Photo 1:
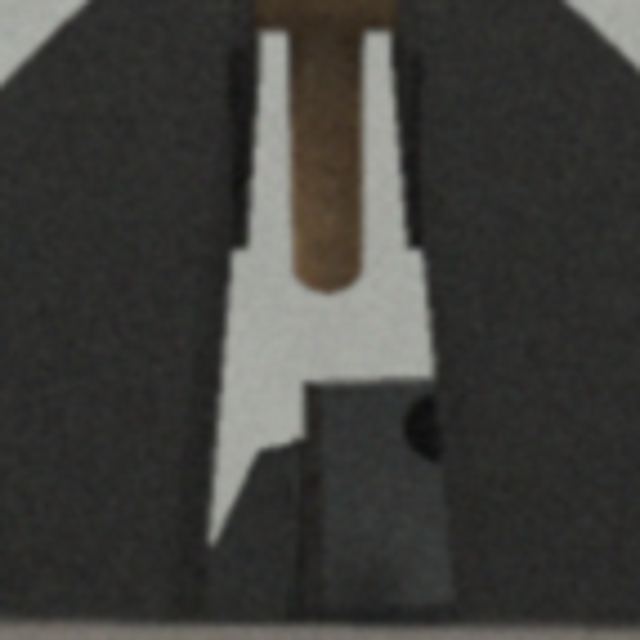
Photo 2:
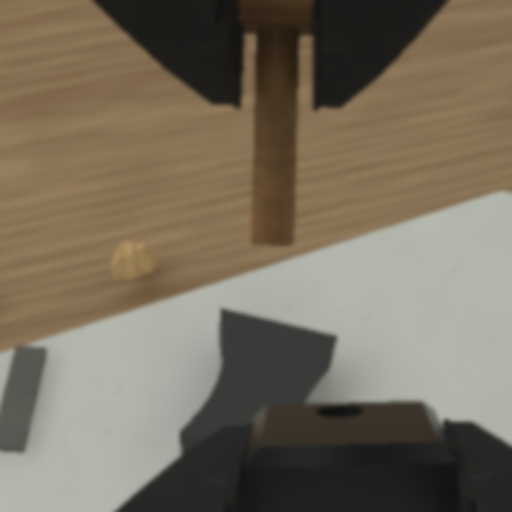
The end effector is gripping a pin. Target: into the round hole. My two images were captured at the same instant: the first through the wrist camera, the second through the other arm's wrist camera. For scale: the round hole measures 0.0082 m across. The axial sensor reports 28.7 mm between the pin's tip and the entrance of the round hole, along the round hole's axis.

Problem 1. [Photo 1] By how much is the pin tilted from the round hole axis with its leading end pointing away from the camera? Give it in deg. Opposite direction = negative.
-2.1

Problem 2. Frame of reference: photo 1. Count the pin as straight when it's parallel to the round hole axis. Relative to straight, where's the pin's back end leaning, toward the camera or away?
It's leaning away from the camera.

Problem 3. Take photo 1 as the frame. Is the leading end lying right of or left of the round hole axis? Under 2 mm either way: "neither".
left

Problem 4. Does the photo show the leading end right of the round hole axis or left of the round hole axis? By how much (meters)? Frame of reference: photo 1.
left, 0.0102 m

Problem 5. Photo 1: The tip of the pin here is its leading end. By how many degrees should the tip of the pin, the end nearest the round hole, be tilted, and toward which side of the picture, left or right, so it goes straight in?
3.5° to the right

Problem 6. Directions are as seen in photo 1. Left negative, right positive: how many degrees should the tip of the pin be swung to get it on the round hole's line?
3.5°

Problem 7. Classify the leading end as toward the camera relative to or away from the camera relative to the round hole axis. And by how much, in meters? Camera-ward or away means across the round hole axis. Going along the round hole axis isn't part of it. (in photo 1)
toward, 0.0010 m
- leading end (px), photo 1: [327, 264]
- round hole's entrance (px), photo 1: [441, 427]
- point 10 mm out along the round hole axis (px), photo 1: [438, 368]
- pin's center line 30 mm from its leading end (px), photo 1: [325, 31]
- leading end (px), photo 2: [272, 244]
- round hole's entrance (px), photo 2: [339, 411]
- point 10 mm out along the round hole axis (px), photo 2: [338, 352]
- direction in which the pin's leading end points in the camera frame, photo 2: [-0.03, 1.00, 0.07]
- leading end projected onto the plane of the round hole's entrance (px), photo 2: [279, 415]
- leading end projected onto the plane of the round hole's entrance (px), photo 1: [345, 441]

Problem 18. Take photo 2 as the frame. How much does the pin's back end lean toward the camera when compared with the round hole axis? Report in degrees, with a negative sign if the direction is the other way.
-2.1
